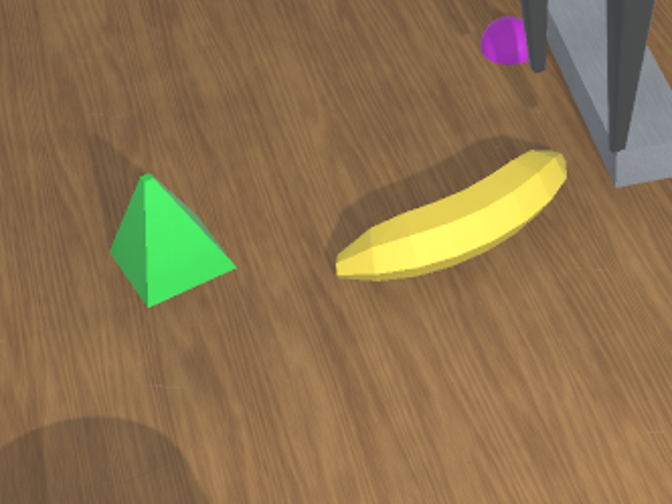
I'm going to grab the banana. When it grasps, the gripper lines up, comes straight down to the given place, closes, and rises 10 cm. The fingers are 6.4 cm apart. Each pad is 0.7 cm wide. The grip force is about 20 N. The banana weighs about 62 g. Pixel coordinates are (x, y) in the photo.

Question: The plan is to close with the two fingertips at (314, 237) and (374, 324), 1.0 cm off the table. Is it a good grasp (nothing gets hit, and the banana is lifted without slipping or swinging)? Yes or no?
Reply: No
